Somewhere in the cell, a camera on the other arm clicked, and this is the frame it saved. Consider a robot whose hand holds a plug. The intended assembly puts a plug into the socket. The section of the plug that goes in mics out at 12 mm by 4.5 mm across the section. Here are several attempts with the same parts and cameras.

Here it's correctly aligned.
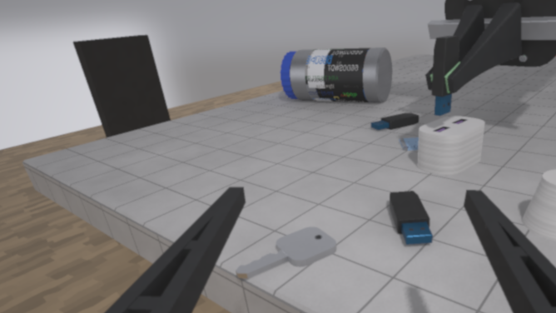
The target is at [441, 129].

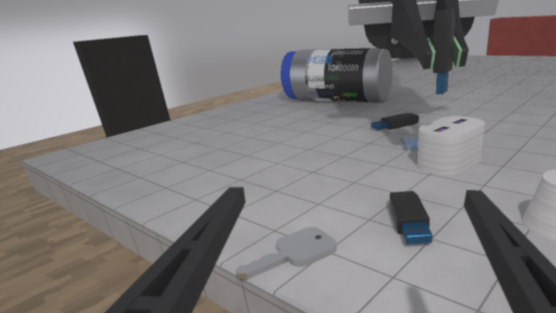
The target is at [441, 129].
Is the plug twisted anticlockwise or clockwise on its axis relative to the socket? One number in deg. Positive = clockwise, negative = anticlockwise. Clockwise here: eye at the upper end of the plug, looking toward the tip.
-20
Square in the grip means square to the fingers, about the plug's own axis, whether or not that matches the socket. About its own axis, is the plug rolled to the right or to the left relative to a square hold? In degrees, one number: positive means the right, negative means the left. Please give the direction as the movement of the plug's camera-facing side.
-28
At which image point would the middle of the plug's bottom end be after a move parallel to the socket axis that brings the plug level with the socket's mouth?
[439, 131]

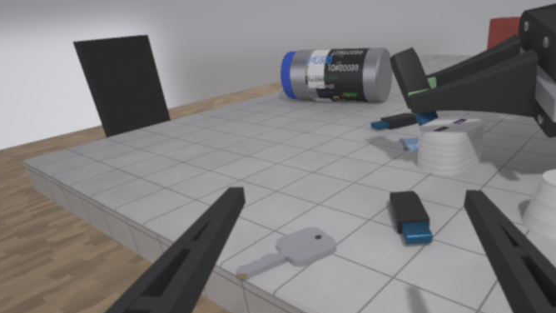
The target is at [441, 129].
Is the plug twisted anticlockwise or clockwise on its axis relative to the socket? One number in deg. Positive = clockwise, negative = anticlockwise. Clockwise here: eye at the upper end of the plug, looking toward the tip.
24
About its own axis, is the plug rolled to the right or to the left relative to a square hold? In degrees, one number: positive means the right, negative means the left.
34
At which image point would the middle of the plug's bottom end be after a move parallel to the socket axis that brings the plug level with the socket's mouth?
[428, 135]
